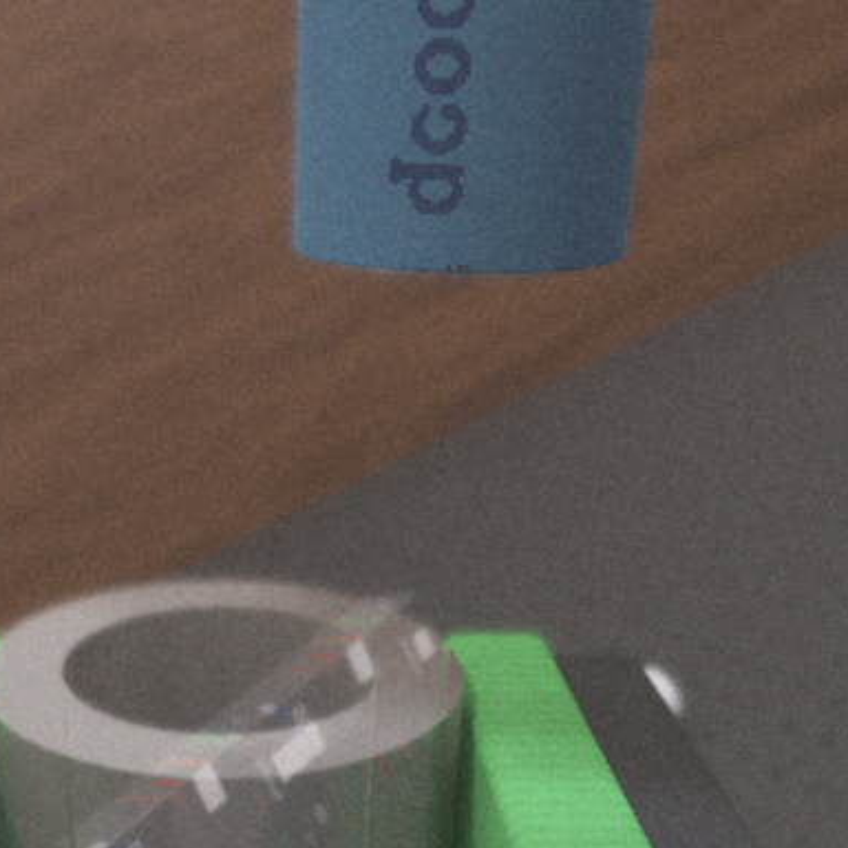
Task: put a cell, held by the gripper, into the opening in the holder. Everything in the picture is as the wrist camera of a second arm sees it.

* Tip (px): (456, 255)
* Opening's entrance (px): (220, 663)
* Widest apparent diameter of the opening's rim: 318 px
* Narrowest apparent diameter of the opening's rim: 128 px
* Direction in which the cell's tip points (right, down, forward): [0.00, 0.92, 0.38]
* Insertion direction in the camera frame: [0.00, 0.92, 0.38]
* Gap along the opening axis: 2.73 cm
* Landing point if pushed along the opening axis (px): (431, 645)

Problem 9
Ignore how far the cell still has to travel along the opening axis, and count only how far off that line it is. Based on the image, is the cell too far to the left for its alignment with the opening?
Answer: No

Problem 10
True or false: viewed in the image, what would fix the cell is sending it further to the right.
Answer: False

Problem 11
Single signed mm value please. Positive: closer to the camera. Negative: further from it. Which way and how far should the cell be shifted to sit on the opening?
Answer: 4.6

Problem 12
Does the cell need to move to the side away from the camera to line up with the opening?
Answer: No
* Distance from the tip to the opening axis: 1.55 cm
